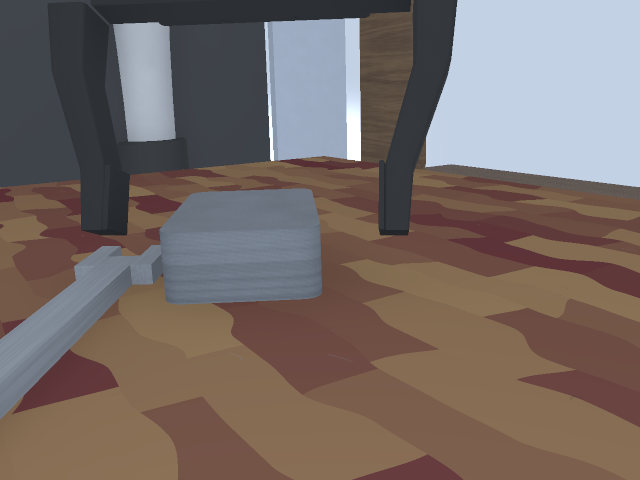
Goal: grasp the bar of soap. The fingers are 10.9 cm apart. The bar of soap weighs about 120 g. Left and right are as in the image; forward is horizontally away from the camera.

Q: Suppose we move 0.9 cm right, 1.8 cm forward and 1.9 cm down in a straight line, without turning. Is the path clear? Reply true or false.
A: false
